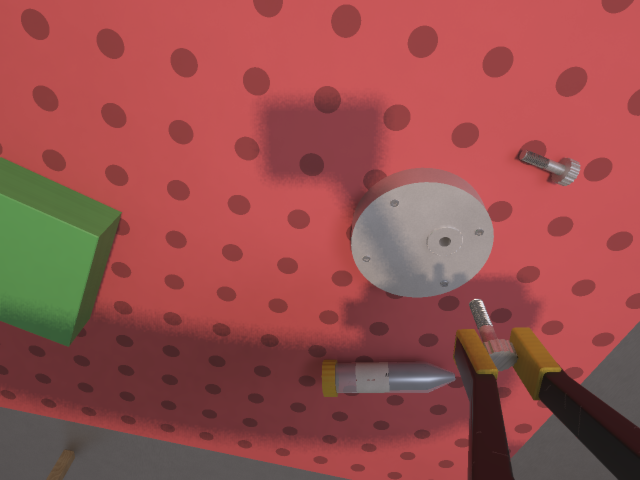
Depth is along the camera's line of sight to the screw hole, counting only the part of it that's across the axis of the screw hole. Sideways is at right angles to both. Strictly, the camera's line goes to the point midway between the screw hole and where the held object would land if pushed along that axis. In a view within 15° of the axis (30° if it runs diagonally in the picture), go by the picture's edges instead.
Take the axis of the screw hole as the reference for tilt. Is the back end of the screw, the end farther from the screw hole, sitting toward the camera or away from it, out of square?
Away from it

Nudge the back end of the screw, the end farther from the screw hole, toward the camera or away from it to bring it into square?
Toward the camera

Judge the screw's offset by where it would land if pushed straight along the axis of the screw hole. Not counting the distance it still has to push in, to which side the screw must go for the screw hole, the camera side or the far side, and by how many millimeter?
To the far side, 11.3 mm.

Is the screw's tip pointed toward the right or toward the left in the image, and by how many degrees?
Toward the left, 3°

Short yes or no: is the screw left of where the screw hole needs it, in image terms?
No

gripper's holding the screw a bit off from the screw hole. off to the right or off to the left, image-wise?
to the right

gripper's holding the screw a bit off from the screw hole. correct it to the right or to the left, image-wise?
to the left
